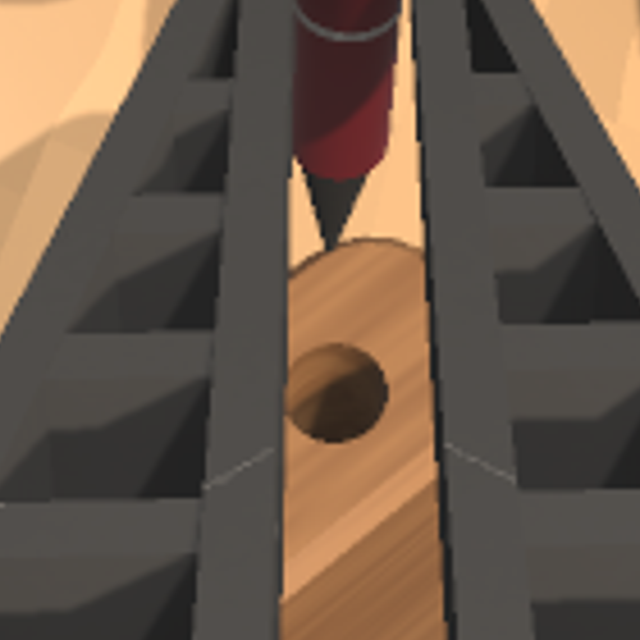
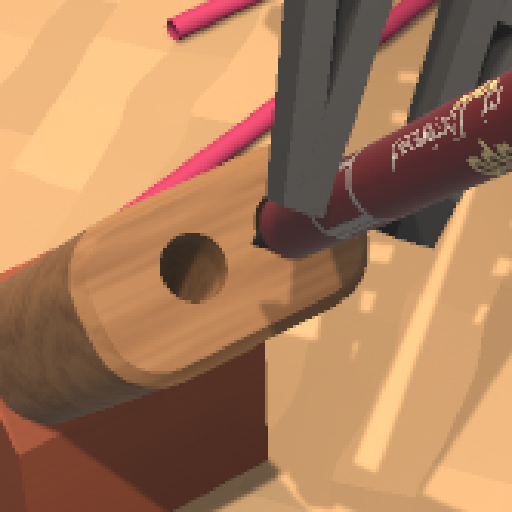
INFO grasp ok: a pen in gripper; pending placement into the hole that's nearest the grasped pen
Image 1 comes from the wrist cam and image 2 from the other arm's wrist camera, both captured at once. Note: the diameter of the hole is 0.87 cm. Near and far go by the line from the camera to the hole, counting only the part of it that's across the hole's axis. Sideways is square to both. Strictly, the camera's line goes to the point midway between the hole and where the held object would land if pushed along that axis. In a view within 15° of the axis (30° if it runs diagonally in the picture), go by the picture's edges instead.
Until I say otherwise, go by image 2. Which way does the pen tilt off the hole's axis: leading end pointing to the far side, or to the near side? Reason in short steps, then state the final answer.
If it were straight, the pen would be seen about 24° from end-on
It's seen about 19° from end-on
Its tail end leans 24 - 19 = 5° to the near side, so its leading end points to the far side
Answer: Far side
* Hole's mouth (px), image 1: (334, 392)
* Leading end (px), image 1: (329, 248)
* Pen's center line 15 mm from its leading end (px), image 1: (338, 124)
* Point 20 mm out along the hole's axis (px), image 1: (330, 258)
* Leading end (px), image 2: (254, 243)
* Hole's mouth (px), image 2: (194, 267)
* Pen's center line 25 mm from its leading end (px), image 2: (329, 207)
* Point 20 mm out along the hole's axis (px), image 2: (254, 238)
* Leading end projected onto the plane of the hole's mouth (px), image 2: (193, 272)
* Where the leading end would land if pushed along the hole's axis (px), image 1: (334, 385)
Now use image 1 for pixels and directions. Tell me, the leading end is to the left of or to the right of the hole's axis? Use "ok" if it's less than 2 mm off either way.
ok
